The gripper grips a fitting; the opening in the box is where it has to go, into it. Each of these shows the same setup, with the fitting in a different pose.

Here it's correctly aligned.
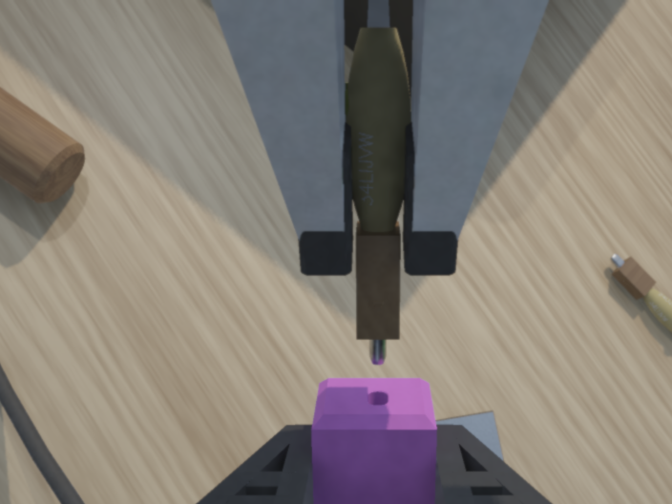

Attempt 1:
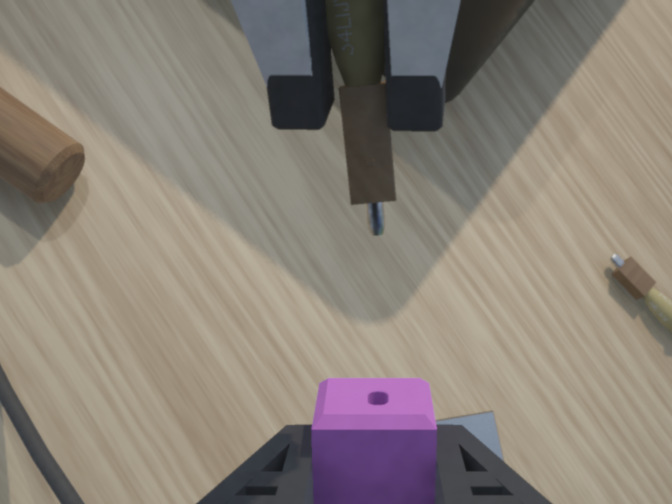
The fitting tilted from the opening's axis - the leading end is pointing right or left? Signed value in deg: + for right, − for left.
5
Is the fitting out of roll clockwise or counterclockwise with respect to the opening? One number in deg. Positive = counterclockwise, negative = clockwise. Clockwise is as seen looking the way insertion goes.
0
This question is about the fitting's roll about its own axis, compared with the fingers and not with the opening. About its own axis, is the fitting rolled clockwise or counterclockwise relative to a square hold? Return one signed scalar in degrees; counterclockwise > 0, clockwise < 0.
7
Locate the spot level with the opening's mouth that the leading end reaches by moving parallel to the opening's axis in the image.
(377, 398)

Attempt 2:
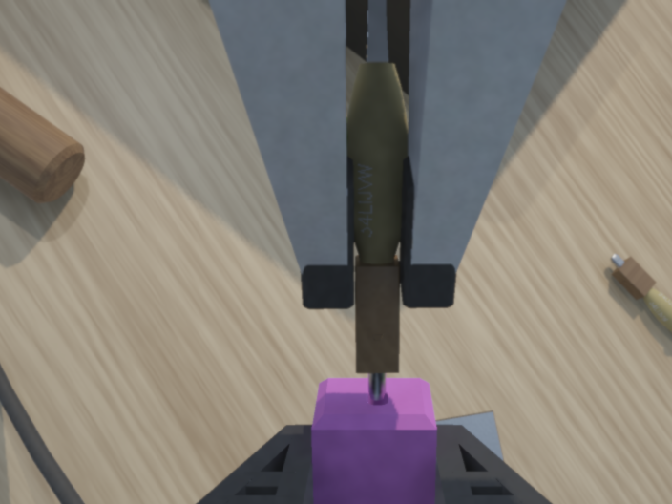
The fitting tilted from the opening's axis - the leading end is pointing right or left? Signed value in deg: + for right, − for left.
0
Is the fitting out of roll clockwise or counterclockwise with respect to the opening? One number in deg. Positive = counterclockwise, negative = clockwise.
1
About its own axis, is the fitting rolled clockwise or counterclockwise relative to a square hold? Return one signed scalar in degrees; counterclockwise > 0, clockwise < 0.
-1
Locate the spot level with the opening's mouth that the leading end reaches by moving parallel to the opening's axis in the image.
(376, 407)

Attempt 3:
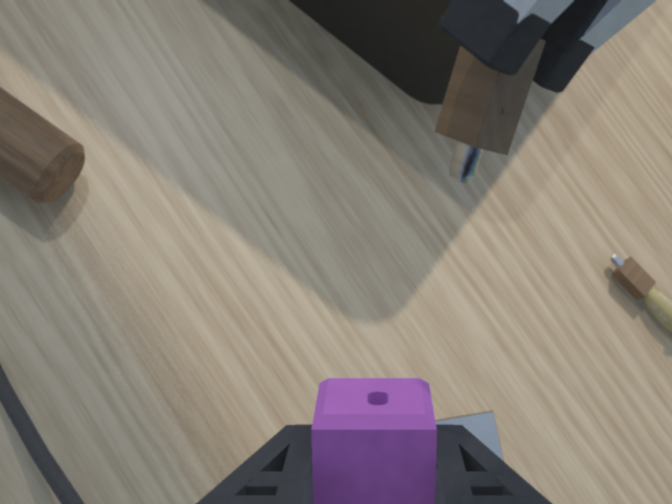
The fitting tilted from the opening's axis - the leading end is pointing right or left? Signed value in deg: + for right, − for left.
-16
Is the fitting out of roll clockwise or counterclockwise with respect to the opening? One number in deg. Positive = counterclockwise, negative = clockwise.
32
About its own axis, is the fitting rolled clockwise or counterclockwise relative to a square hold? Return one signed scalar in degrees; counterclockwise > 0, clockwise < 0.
-20
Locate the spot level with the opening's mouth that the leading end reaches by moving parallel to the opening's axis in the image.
(451, 397)

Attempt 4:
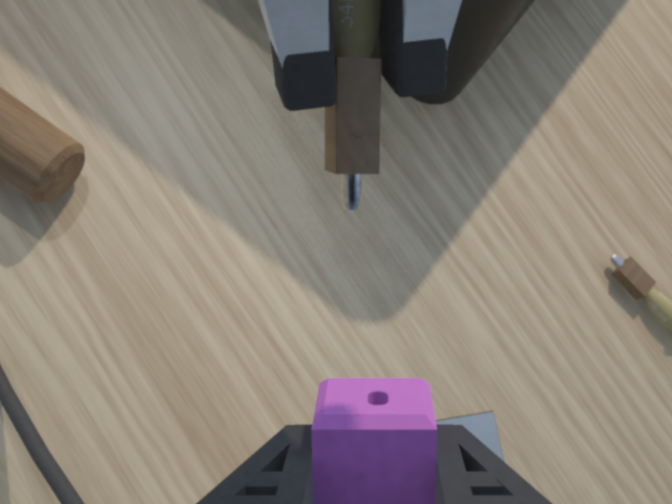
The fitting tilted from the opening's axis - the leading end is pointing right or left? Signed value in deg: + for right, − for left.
-1
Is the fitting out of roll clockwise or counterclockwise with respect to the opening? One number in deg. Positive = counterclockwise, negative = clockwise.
13
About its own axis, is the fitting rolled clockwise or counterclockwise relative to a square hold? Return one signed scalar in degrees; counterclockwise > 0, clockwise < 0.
1
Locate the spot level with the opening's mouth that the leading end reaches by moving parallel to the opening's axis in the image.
(352, 391)

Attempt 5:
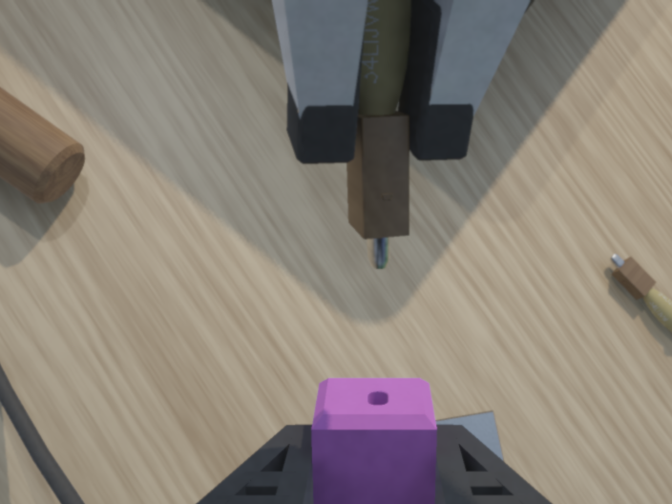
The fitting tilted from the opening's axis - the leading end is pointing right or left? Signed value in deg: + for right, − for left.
1
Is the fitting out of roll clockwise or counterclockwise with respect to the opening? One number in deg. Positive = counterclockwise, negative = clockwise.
15
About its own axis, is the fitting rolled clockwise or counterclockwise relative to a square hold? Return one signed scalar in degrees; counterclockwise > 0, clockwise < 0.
0
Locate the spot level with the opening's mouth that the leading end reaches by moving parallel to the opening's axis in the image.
(378, 413)

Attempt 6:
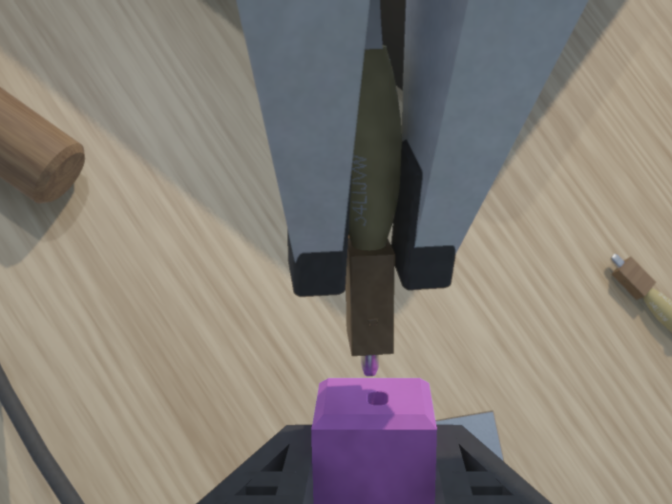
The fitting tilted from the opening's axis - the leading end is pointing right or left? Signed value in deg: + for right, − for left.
0
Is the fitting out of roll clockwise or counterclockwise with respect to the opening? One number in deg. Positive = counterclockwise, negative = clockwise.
7
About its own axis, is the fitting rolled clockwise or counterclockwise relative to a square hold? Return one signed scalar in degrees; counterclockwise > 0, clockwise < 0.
-5
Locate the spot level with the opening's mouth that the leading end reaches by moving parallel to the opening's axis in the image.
(369, 395)

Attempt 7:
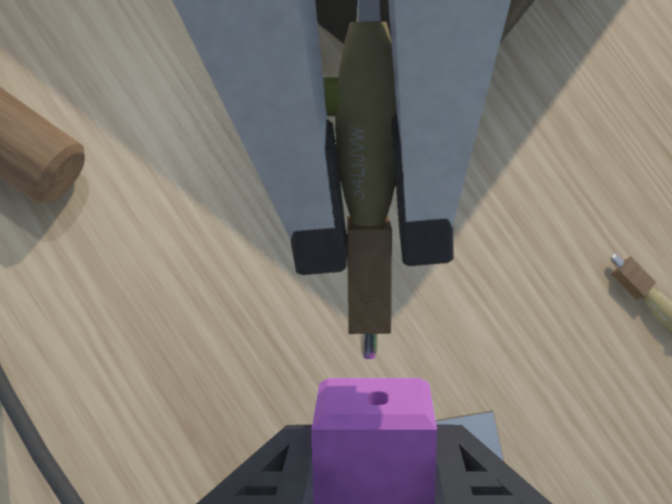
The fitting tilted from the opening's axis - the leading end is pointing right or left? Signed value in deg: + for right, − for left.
0
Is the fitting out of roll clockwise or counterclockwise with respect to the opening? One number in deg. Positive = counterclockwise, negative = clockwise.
2
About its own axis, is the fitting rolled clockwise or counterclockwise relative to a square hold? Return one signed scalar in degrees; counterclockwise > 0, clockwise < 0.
2
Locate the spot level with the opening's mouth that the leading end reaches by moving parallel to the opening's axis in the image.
(369, 396)
